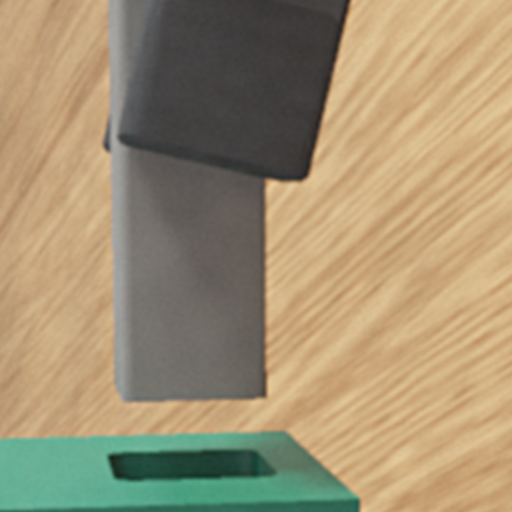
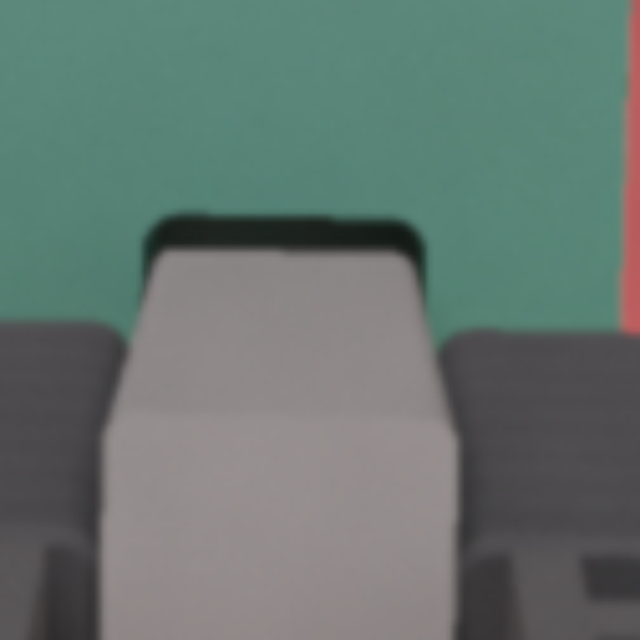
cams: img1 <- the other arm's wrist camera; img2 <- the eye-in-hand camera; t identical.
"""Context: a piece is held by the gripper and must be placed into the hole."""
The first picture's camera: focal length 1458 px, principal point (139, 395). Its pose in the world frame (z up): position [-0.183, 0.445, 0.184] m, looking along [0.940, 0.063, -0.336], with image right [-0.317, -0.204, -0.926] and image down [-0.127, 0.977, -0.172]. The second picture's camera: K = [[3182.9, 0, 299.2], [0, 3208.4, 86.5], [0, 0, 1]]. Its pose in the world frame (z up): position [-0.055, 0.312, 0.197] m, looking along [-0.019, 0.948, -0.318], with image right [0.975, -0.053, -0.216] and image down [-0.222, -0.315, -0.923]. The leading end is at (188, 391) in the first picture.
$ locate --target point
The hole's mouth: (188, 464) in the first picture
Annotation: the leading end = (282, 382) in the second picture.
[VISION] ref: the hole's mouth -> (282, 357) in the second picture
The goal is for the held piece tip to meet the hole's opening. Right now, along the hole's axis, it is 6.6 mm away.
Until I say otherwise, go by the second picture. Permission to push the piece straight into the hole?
Yes. It's lined up and straight, so push it straight in.
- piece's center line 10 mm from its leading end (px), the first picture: (186, 279)
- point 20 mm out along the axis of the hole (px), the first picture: (186, 241)
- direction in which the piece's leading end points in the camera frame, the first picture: [0.01, 0.99, 0.14]
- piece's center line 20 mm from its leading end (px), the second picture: (280, 471)
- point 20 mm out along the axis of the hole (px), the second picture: (280, 439)
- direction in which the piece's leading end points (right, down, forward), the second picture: [0.00, -0.09, 1.00]
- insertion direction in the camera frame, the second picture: [0.00, -0.09, 1.00]
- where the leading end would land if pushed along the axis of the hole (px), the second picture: (282, 357)
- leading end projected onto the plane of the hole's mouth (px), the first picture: (188, 464)
